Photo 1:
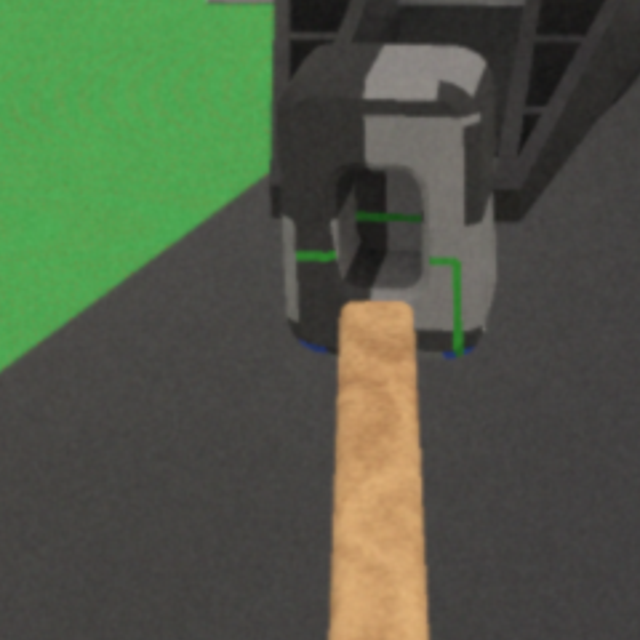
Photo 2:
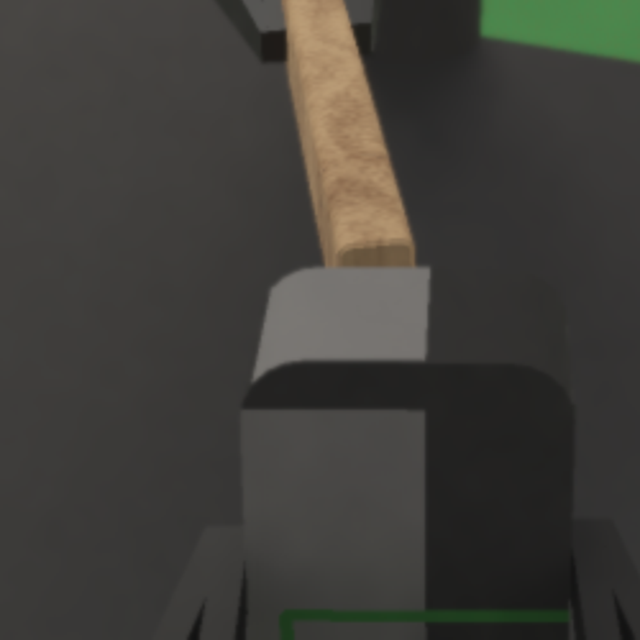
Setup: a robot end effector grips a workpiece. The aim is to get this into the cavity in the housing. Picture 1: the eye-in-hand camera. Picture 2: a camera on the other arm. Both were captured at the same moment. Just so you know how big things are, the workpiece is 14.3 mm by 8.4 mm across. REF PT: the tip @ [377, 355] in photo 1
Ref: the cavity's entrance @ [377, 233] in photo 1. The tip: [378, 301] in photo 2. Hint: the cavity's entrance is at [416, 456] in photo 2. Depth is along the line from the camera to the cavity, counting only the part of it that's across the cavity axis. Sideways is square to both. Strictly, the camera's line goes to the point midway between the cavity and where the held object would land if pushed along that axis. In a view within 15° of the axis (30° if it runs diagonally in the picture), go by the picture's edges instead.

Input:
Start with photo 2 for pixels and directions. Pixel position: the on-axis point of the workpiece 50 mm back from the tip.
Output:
[332, 107]
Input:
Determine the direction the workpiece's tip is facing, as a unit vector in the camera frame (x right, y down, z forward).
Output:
[0.18, 0.32, -0.93]
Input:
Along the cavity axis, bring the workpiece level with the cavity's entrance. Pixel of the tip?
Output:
[360, 477]
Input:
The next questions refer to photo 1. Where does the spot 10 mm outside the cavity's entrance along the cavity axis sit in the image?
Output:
[364, 263]
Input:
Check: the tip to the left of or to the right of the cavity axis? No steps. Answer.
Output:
Right
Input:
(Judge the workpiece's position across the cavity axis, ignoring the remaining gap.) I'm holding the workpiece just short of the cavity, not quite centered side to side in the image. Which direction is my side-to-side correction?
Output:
Leftward.
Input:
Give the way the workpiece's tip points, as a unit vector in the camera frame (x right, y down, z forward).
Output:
[-0.04, -0.34, 0.94]
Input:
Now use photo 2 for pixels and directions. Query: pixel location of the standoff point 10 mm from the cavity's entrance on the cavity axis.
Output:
[420, 394]
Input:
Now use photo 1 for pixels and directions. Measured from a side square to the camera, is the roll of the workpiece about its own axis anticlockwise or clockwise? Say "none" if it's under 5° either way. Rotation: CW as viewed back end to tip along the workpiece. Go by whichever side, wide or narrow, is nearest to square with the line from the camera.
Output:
none
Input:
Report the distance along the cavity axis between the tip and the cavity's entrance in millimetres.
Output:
31 mm
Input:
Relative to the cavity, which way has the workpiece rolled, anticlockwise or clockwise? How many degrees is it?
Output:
Clockwise, 1°
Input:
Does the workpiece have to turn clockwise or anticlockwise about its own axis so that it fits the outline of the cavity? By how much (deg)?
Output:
Anticlockwise, 1°
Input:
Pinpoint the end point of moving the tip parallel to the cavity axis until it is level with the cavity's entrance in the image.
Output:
[417, 250]
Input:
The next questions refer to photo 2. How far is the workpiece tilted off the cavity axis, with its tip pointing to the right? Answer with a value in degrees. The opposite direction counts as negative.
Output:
+10
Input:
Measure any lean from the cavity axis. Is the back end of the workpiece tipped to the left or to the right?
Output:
left
